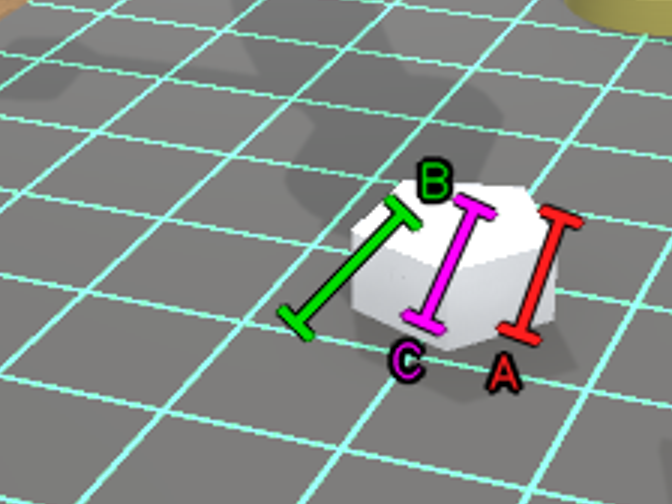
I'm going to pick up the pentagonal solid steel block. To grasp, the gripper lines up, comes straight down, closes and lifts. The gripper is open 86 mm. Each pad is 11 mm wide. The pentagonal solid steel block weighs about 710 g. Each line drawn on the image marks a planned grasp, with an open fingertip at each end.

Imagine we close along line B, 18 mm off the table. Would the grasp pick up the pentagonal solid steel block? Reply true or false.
false
